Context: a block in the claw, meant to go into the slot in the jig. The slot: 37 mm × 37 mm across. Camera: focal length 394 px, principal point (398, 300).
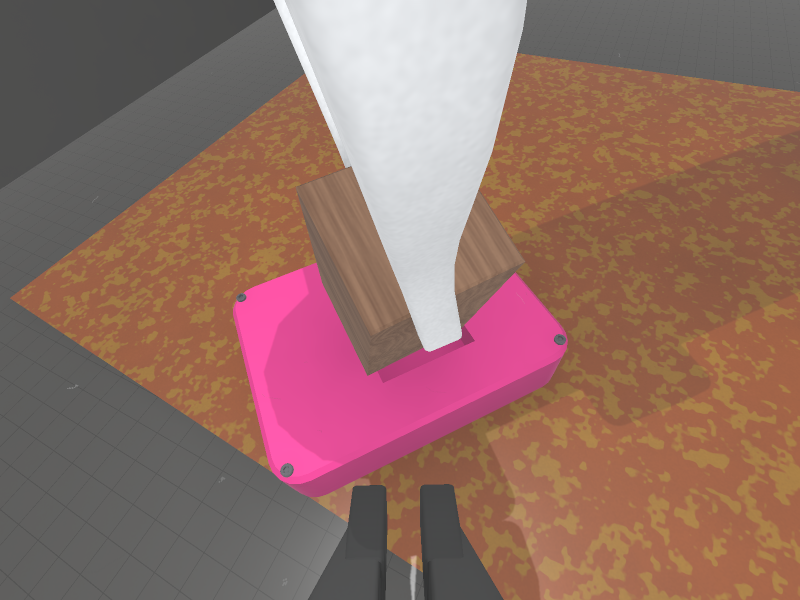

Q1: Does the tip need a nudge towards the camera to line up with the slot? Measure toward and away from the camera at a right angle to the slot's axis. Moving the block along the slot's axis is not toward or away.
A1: No

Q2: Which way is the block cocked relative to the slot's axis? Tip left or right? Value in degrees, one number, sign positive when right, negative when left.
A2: -7

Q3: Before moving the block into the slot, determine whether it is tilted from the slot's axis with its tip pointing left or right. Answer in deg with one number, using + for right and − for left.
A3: -7

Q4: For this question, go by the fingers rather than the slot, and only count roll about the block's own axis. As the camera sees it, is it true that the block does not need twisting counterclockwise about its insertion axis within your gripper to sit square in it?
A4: Yes

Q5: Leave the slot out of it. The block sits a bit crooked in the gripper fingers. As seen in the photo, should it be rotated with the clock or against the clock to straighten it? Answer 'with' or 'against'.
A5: with

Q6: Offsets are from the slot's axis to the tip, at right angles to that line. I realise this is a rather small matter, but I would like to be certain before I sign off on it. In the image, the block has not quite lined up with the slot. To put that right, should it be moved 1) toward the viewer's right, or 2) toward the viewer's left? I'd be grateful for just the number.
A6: 1

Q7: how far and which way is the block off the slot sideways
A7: 5 mm left

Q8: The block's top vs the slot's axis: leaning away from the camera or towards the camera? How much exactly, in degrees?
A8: Towards, 19°

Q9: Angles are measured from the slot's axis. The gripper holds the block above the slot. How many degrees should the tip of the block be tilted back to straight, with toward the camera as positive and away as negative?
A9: +19°

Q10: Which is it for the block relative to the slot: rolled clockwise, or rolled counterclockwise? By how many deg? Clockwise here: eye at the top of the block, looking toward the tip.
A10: Counterclockwise, 3°

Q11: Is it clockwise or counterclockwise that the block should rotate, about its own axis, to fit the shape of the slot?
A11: Clockwise
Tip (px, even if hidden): (391, 306)
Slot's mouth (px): (408, 323)
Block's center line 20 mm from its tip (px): (395, 287)
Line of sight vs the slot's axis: 33°
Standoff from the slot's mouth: 15 mm
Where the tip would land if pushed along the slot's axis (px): (395, 328)
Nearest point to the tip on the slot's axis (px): (405, 301)
